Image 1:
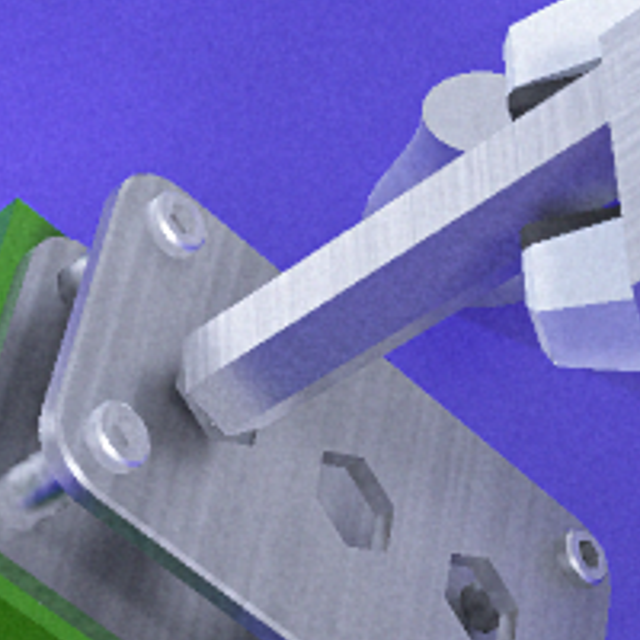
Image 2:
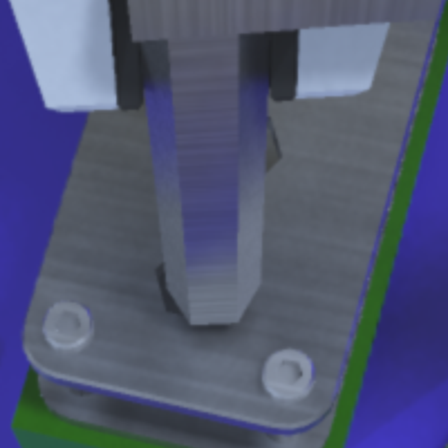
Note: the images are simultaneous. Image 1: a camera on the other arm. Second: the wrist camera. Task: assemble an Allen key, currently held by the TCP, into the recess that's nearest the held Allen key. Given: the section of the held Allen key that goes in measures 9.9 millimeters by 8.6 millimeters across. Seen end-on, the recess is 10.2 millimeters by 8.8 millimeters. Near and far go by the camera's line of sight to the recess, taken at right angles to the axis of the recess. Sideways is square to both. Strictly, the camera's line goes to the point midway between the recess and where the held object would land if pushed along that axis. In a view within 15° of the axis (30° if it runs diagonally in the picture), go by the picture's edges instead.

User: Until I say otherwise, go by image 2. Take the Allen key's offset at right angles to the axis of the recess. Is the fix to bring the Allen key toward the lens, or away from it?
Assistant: Away from the lens, 2.5 mm.
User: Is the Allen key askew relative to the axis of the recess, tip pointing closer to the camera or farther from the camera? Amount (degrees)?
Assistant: 0°
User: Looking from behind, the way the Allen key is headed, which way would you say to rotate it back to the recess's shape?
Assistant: Clockwise.
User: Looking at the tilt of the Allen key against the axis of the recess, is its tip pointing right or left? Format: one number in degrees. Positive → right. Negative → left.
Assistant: 0
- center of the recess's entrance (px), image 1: [220, 394]
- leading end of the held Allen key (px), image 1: [219, 386]
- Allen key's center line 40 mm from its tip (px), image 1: [607, 142]
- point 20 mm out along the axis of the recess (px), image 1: [396, 283]
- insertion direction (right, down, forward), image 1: [-0.63, 0.36, 0.69]
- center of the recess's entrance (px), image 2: [199, 279]
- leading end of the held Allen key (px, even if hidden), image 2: [213, 288]
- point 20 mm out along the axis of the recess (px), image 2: [192, 170]
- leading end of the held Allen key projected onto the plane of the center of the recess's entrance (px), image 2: [214, 300]
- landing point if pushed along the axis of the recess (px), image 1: [198, 399]
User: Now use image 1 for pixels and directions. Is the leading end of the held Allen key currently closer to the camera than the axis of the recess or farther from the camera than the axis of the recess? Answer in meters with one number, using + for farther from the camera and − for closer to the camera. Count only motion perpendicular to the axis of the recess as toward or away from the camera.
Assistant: -0.0029
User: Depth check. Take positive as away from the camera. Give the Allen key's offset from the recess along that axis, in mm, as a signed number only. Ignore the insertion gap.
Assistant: -2.9
